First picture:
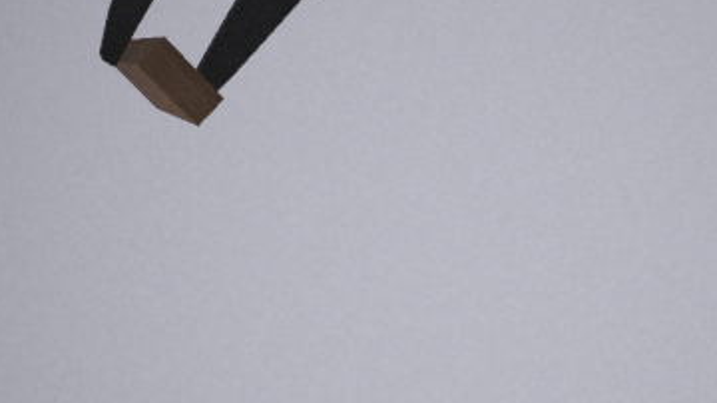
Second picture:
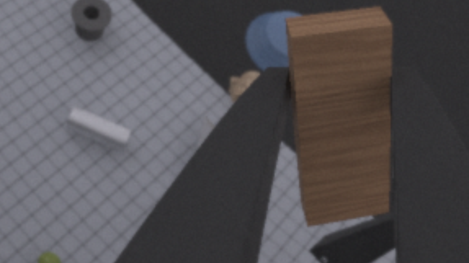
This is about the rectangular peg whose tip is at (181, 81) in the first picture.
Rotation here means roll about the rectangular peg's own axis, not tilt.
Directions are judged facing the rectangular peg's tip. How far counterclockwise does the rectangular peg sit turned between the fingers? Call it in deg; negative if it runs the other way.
-15.9
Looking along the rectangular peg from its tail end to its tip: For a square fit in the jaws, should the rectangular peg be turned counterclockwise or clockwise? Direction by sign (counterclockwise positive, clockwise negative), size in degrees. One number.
-15.9
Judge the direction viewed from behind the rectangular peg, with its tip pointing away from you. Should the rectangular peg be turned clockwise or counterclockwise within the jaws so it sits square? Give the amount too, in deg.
clockwise, 15.9°
